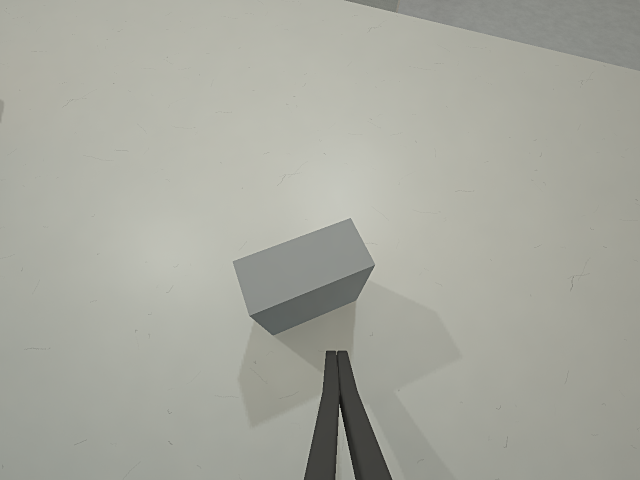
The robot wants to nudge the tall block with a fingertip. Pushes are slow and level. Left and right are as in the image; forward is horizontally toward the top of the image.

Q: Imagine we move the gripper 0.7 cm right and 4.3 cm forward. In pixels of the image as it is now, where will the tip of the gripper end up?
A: (346, 280)

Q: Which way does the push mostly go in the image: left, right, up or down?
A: up

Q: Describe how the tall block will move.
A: It slides, and turns counterclockwise by about 20° (seen from above).
